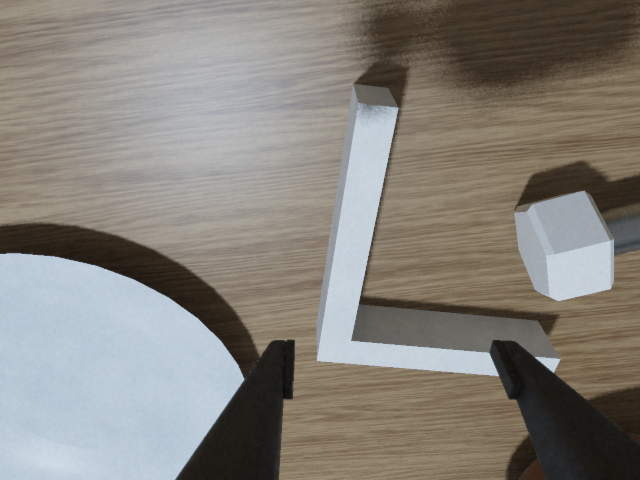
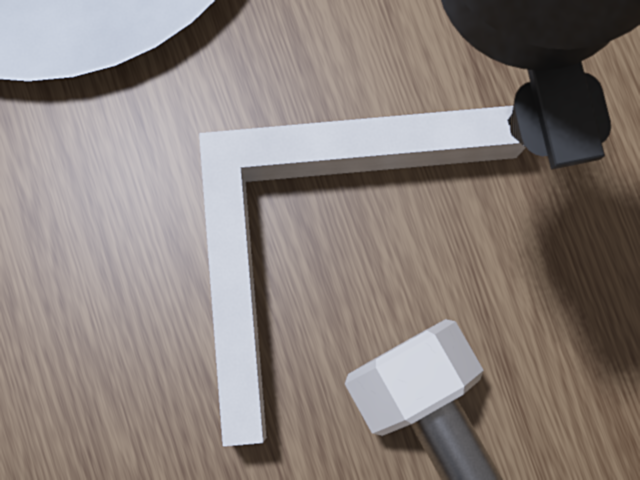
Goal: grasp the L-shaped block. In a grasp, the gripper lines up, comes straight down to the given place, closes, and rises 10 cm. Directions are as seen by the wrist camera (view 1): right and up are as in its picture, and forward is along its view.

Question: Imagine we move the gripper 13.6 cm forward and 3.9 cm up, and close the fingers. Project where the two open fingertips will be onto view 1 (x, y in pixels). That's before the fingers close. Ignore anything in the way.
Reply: [306, 220] and [404, 221]

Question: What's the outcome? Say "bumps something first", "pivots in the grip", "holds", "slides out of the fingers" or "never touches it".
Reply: holds

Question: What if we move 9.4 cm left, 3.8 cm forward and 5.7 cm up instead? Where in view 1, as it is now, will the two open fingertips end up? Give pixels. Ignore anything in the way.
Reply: [29, 157] and [182, 158]

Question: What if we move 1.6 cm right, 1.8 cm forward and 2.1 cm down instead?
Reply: [348, 402] and [520, 402]

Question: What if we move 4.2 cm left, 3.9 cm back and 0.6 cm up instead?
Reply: [65, 354] and [341, 355]

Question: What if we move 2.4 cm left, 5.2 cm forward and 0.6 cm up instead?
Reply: [237, 301] and [378, 301]

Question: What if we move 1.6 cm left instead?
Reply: [236, 345] and [432, 346]

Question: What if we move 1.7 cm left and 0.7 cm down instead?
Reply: [230, 370] and [426, 370]

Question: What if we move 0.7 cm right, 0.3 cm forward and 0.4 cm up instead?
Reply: [320, 329] and [511, 330]

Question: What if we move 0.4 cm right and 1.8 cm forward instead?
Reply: [310, 333] and [483, 333]
